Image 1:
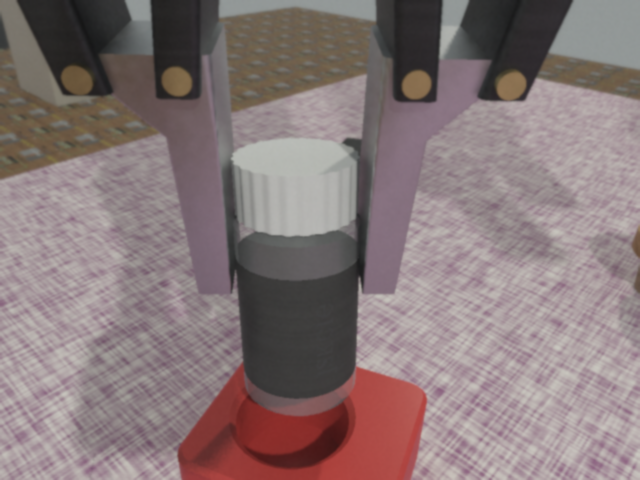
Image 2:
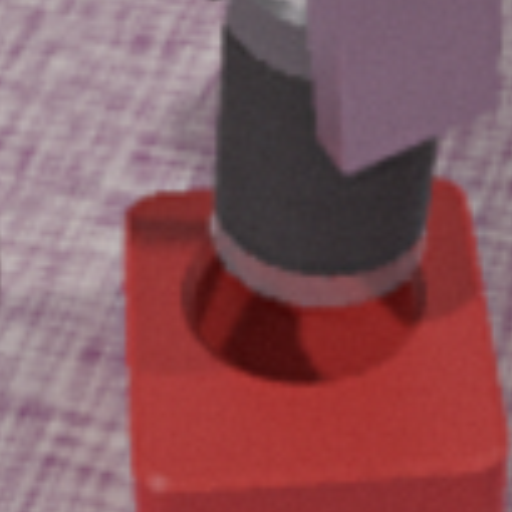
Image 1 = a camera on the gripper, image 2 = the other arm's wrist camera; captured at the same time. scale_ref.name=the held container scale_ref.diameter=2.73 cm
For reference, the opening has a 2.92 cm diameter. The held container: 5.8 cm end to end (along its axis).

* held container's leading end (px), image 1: (300, 382)
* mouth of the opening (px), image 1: (292, 414)
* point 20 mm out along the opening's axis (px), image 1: (292, 356)
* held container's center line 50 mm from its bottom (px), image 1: (296, 194)
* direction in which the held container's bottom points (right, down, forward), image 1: [0.00, 0.90, 0.44]
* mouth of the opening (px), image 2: (304, 292)
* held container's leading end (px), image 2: (317, 243)
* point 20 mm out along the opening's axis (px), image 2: (302, 184)
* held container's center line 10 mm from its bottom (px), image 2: (322, 185)
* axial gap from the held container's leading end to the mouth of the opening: 10.4 mm
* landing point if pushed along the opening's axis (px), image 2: (317, 298)
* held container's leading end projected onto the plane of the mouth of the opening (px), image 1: (300, 410)
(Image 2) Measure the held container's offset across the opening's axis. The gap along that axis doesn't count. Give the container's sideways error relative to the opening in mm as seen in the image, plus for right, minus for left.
+1.8 mm
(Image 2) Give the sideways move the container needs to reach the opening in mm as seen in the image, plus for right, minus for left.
-1.8 mm
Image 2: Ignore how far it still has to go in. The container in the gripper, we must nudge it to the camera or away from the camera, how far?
Away from the camera, 1.2 mm.
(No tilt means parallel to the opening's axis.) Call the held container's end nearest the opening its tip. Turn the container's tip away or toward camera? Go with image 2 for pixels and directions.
away
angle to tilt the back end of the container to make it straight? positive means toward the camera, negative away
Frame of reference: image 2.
+4°
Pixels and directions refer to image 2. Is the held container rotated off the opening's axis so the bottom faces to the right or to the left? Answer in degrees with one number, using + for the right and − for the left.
-4
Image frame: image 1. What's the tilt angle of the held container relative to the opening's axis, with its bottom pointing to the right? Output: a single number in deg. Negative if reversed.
1
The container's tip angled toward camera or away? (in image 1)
toward
